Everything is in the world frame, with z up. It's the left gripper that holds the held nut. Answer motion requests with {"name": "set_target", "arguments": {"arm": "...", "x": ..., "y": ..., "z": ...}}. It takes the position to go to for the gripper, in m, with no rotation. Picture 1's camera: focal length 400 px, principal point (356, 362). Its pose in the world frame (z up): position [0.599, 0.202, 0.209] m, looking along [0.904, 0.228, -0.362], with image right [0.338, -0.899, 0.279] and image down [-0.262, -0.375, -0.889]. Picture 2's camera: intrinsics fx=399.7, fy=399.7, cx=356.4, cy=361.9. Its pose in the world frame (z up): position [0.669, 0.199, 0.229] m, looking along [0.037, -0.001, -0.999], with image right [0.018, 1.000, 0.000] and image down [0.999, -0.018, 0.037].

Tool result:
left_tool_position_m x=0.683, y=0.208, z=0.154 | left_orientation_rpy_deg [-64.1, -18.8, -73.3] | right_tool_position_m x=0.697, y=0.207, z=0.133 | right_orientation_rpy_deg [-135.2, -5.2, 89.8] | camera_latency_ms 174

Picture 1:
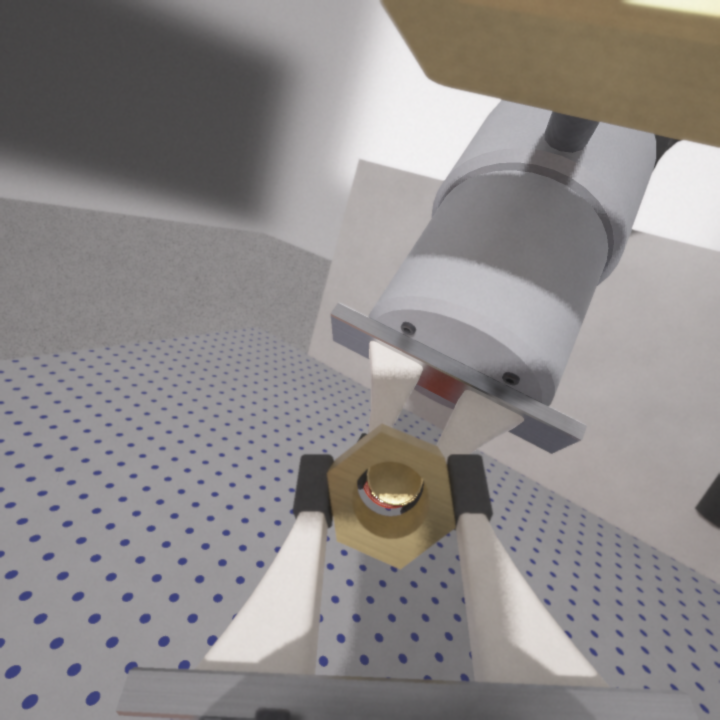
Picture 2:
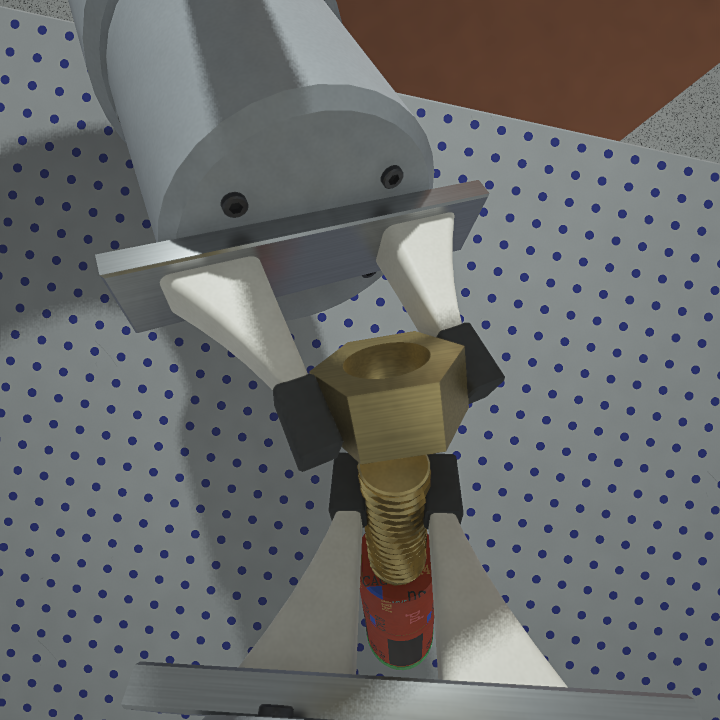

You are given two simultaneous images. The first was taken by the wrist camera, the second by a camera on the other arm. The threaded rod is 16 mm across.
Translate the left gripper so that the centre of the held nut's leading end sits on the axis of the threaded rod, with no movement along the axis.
{"name": "set_target", "arguments": {"arm": "left", "x": 0.684, "y": 0.207, "z": 0.156}}
